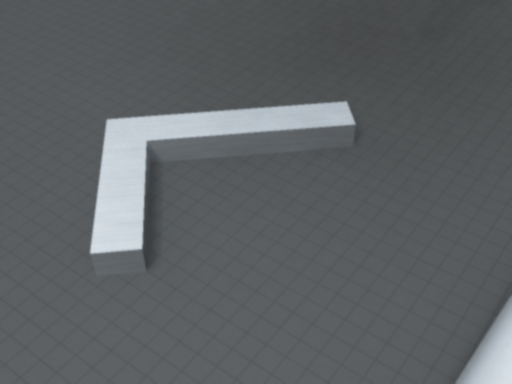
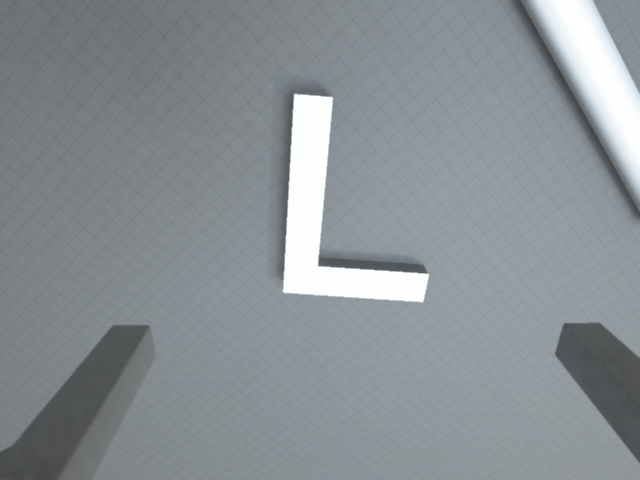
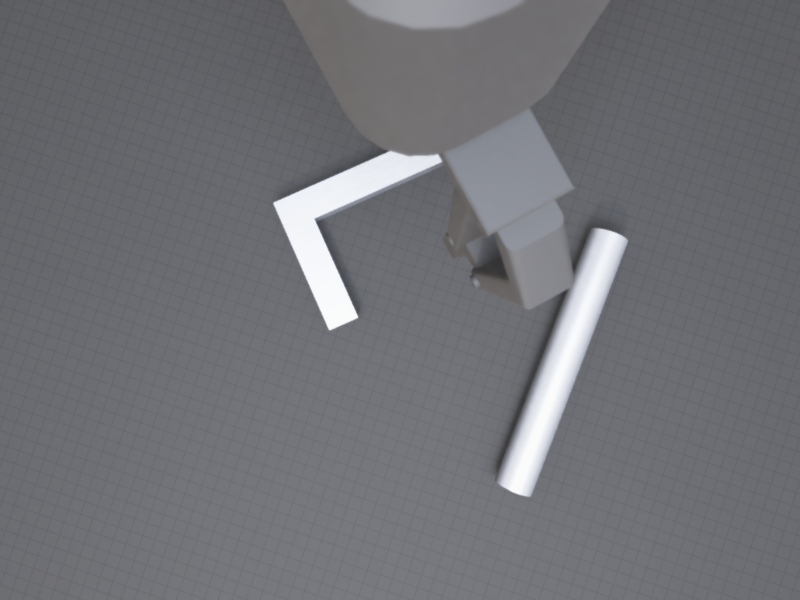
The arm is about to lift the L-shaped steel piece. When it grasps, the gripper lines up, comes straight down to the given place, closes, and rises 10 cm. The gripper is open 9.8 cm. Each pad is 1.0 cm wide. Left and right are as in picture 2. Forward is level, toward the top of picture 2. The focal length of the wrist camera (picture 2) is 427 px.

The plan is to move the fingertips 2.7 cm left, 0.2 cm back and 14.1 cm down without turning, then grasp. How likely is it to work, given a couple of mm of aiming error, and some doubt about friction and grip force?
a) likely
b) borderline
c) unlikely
a

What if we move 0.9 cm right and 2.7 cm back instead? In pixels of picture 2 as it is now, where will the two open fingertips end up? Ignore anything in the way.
(205, 424) and (570, 421)
